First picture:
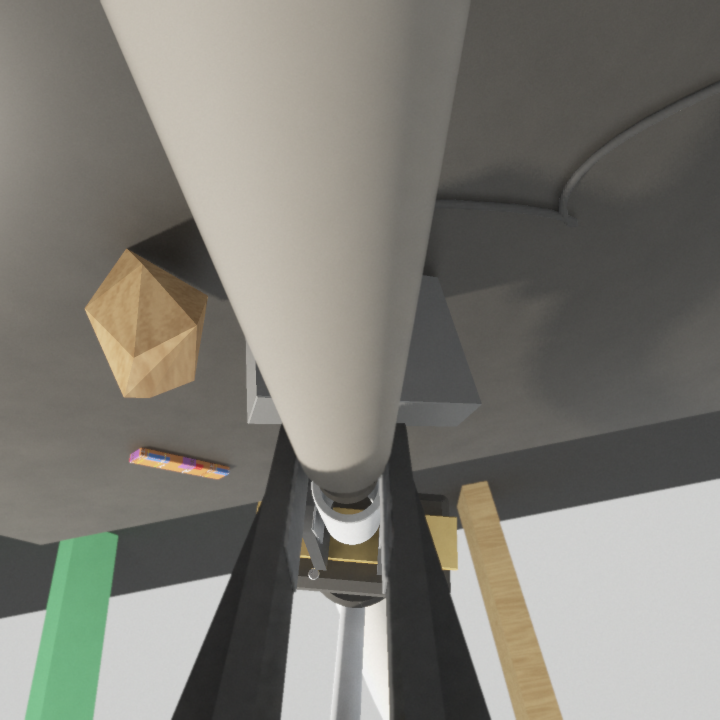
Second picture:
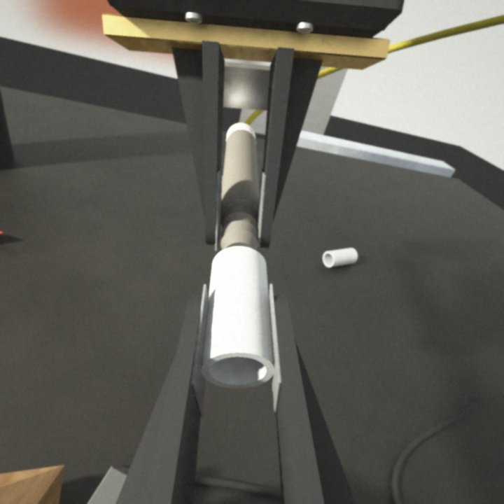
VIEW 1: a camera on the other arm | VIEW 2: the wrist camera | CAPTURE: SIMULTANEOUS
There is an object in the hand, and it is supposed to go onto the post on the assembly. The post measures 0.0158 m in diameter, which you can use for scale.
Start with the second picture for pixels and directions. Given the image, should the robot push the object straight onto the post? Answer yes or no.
Yes. It's lined up and straight, so push it straight on.
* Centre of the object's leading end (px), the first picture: (349, 483)
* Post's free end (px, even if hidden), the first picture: (348, 477)
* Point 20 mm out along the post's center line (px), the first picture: (350, 494)
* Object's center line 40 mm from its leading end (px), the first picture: (352, 511)
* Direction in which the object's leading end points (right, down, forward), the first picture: [-0.01, -0.49, -0.87]
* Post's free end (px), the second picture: (239, 253)
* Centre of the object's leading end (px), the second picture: (239, 266)
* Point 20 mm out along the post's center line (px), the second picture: (238, 291)
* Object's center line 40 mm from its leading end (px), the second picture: (237, 361)
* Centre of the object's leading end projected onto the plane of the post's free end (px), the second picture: (239, 254)
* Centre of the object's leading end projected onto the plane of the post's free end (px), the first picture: (348, 477)
